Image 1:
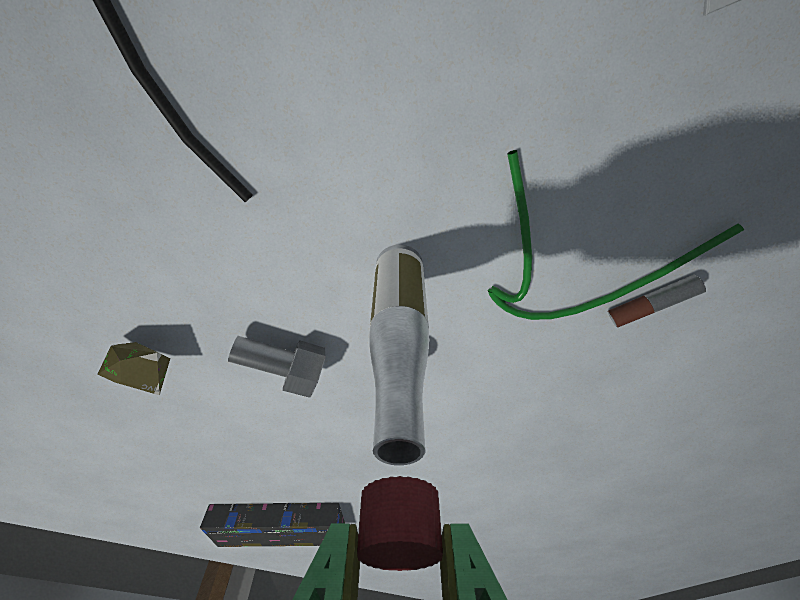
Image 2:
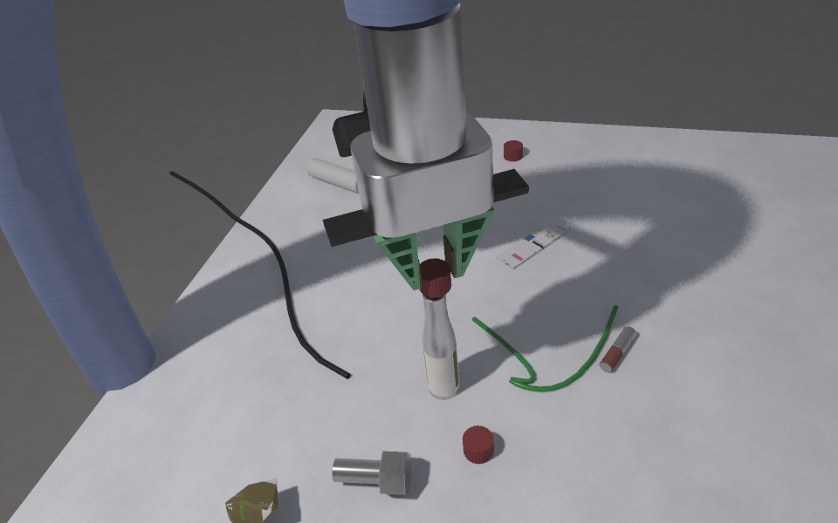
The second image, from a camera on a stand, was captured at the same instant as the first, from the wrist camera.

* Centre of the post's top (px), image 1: (399, 452)
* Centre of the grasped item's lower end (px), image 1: (399, 494)
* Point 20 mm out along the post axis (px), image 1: (398, 529)
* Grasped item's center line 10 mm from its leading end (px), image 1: (399, 535)
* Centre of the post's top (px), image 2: (433, 293)
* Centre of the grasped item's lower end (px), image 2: (435, 286)
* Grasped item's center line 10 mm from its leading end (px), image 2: (434, 274)
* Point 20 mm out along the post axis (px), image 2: (431, 270)
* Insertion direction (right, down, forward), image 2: [0.09, 0.75, 0.66]
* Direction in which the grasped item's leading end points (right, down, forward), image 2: [0.09, 0.75, 0.66]
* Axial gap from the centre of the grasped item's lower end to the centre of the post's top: 10.0 mm
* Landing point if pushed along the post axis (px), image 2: (436, 296)
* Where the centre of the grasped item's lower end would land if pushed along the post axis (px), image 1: (399, 459)
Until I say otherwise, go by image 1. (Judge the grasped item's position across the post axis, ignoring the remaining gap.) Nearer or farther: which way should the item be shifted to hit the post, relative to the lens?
Nearer
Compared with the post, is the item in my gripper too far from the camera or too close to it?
It's too far from the camera.
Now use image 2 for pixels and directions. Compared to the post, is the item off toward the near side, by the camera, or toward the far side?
Toward the near side, 3.9 mm.
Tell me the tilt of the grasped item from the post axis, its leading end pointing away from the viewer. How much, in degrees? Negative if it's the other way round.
0
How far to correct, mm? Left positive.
1.3 mm
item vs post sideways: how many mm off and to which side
1.3 mm, right
